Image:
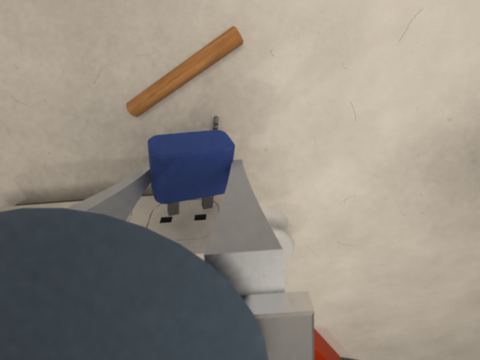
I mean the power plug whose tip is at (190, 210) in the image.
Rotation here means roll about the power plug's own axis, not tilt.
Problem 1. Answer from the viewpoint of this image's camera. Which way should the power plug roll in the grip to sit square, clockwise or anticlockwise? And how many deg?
21.6° clockwise
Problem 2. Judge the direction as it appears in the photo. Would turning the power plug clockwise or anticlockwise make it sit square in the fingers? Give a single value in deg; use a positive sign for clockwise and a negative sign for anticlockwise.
21.6
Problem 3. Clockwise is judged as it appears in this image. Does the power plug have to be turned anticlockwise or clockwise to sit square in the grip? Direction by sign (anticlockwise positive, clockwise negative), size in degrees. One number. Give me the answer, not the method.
-21.6
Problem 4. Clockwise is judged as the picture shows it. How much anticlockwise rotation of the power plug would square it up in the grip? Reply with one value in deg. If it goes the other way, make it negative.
-21.6
